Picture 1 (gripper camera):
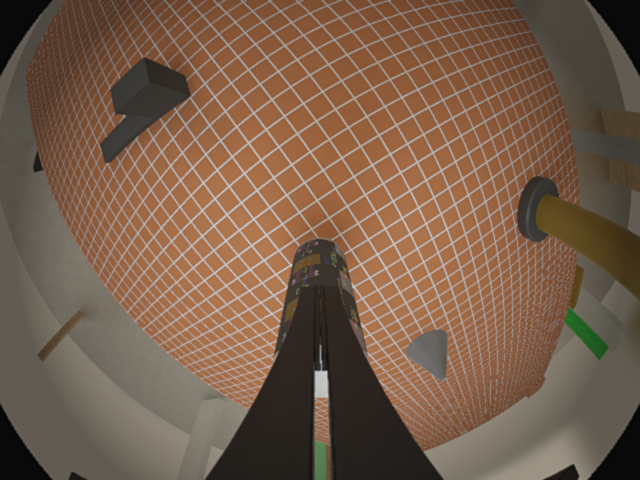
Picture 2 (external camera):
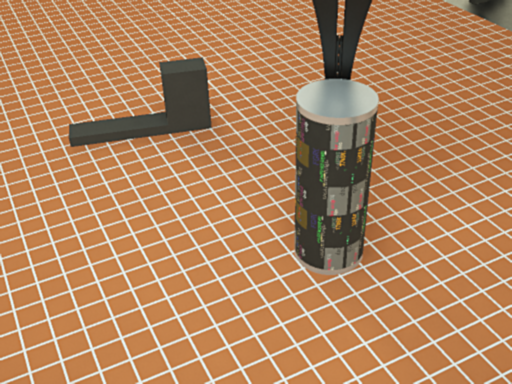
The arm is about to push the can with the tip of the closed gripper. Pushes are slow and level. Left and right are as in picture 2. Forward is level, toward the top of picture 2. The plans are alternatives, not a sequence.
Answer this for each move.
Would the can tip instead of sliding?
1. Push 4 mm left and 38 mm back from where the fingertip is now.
Yes.
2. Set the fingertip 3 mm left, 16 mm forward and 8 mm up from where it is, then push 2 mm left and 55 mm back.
Yes.
